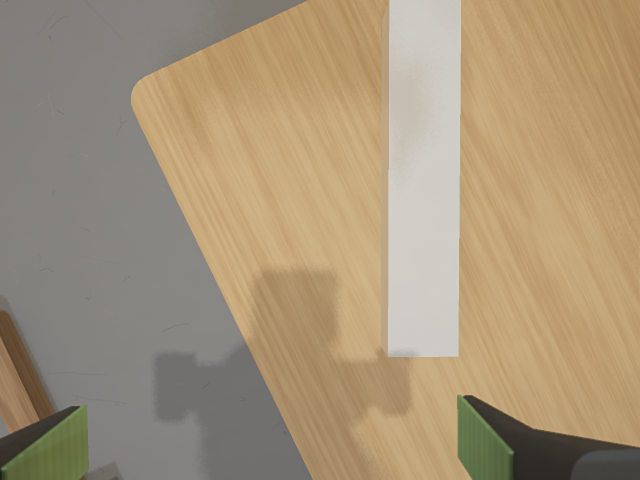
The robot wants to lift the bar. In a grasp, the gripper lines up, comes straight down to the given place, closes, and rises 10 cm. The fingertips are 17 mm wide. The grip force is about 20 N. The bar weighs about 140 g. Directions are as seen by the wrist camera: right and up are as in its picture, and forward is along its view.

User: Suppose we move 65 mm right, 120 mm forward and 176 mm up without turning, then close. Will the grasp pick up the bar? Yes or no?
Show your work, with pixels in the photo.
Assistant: Open fingertips: (329, 17) and (497, 17)
Their height above the table: 7 mm
Way in: clear.
The fingers overlap it by 15 mm from their tips.
Width at the pads: 37 mm
Once gripped, the pads press on it head-on.
Weight: about 140 g
Center of mass: (418, 182), 93 mm horizontally from the middle of where it's gripped
The pads can hold that.
Answer: Yes
